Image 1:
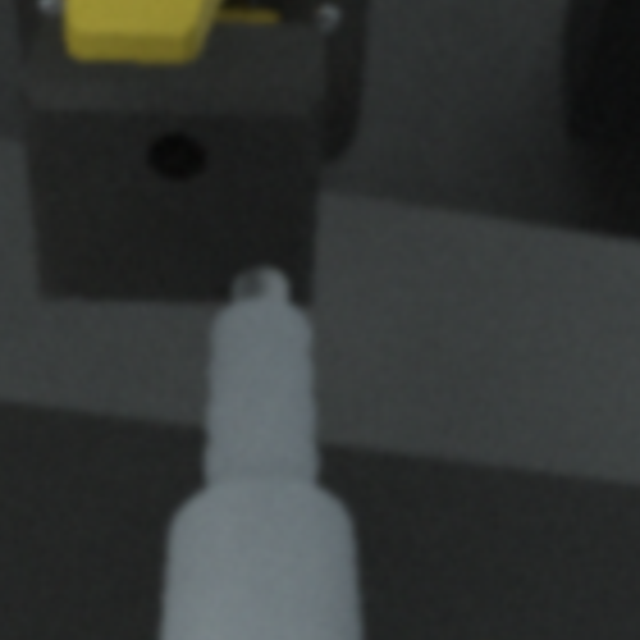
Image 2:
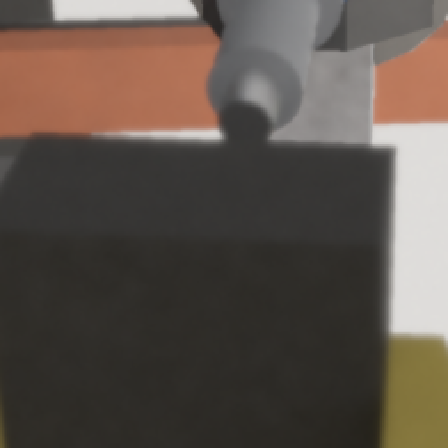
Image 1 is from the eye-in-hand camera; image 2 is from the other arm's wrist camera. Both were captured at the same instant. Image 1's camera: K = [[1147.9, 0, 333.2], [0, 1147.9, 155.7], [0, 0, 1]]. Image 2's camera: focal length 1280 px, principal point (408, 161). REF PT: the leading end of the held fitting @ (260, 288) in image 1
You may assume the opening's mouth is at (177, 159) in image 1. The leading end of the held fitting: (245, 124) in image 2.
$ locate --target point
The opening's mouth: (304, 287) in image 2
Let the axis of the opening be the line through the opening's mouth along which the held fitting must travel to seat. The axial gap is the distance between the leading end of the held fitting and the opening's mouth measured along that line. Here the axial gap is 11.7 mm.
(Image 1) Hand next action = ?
Shift the held fitting 9.0 mm left and 5.4 mm towards the camera. Then slide it straight in.
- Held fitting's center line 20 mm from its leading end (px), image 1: (261, 455)
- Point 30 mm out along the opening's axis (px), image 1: (141, 379)
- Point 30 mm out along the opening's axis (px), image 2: (331, 123)
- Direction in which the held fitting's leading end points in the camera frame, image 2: [-0.02, 0.49, -0.87]
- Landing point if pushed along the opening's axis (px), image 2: (225, 191)
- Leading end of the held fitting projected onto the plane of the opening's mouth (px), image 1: (264, 213)
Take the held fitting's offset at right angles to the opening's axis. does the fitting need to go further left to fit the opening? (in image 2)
no
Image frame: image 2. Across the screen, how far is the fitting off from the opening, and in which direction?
7.7 mm to the left
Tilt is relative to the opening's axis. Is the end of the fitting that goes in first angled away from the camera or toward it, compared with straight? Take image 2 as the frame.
away
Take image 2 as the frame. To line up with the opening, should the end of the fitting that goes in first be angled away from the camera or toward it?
toward
